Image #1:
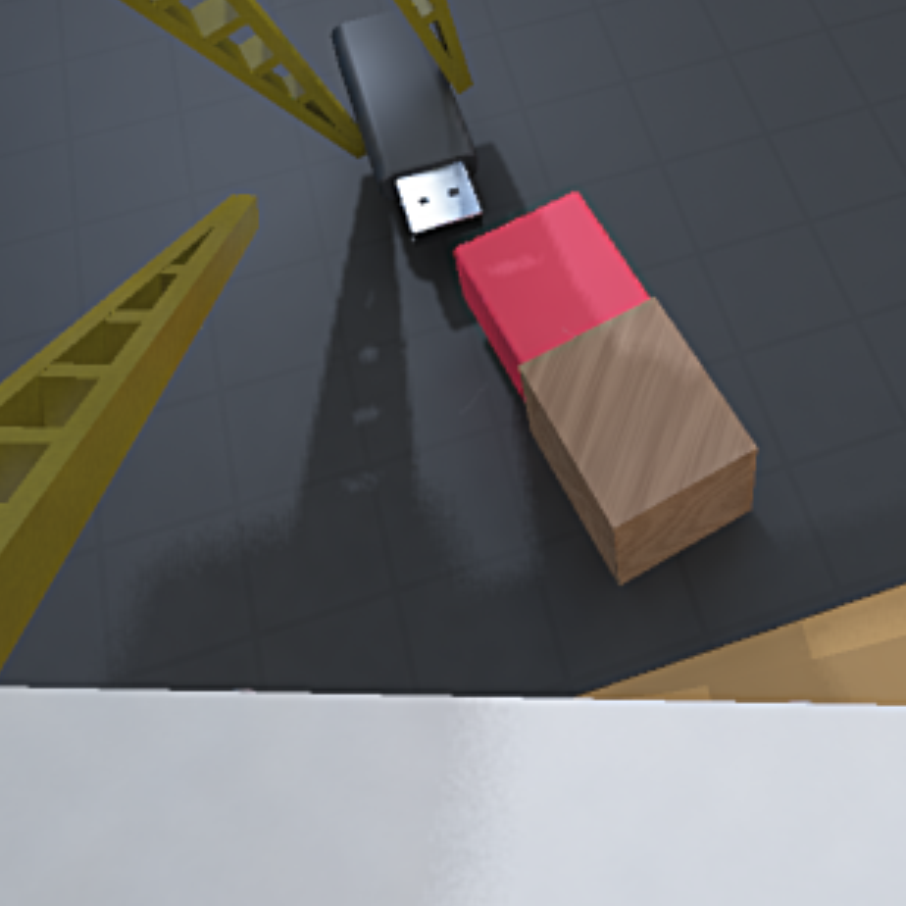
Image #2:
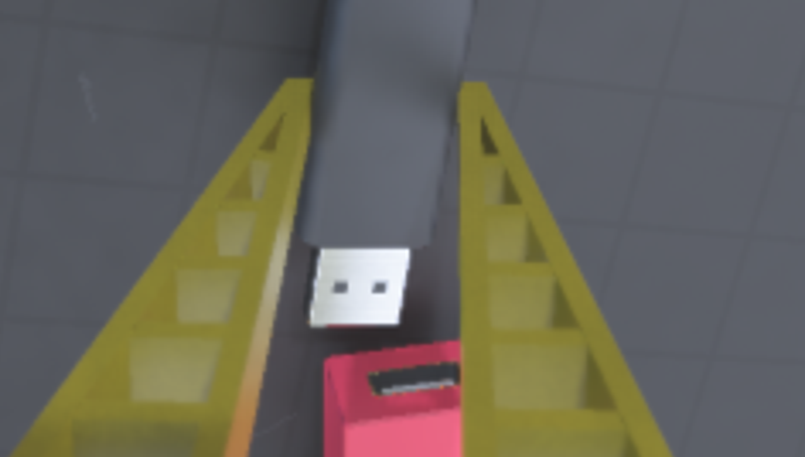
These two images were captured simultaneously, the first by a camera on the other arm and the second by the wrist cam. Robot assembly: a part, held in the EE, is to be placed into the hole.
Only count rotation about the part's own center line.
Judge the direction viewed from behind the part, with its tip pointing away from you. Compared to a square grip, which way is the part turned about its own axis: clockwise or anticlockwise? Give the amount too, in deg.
anticlockwise, 17°
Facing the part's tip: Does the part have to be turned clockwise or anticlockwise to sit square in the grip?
anticlockwise
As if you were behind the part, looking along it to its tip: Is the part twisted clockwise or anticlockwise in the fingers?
anticlockwise
